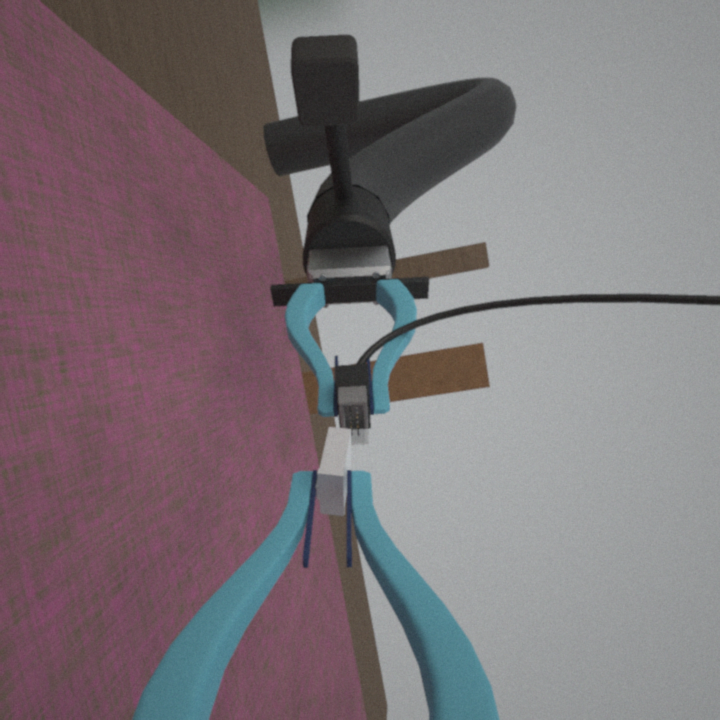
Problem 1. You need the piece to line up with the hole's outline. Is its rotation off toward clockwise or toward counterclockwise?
It's off toward clockwise.
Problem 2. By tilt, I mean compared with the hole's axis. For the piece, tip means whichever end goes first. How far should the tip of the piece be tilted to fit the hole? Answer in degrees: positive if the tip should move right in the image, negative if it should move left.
-8°
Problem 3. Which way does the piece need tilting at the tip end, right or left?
Left
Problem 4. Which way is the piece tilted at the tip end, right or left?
Right
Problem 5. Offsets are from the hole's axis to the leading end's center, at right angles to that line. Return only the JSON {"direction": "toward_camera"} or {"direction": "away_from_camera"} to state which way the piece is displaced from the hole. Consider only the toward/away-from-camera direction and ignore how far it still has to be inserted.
{"direction": "toward_camera"}
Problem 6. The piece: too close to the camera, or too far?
Too close
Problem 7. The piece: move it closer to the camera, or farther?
Farther
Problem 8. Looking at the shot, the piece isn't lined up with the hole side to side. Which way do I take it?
Right
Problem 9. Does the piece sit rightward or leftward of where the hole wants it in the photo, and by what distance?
Leftward, 5.9 mm
